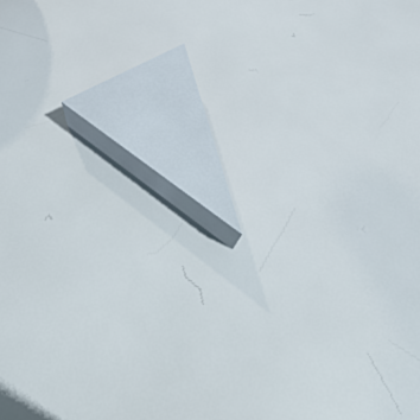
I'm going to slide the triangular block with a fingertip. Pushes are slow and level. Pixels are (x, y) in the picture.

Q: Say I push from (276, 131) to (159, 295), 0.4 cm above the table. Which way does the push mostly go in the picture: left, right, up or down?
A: down

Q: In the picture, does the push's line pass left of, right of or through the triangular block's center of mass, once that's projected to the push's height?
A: Right of it

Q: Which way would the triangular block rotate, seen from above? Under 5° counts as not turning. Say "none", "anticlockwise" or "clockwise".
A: clockwise
